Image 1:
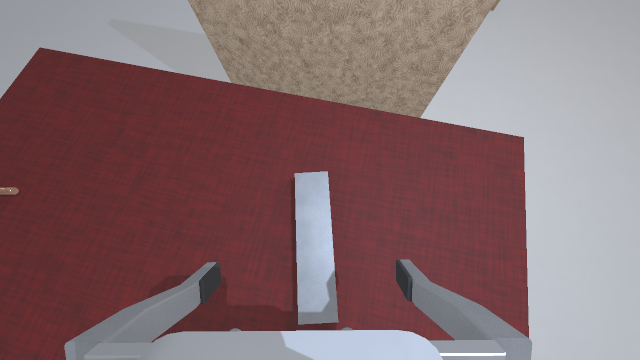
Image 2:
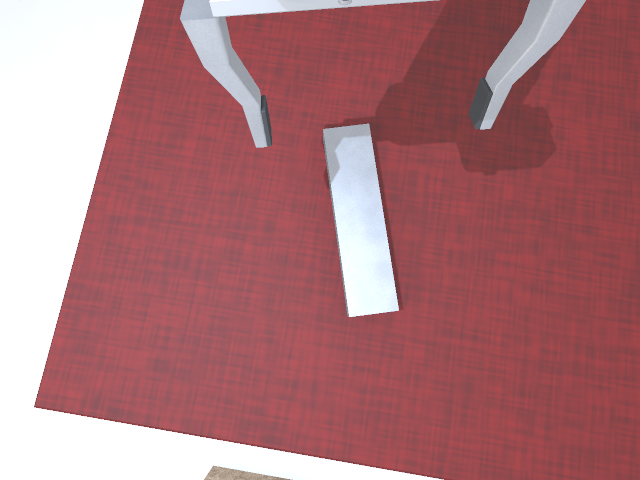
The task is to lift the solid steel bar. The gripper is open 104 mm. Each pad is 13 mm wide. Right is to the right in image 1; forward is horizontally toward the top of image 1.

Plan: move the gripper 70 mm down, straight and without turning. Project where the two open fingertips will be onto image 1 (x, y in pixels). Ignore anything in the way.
(254, 269) and (373, 267)

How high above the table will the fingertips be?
37 mm

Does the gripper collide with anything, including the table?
No.
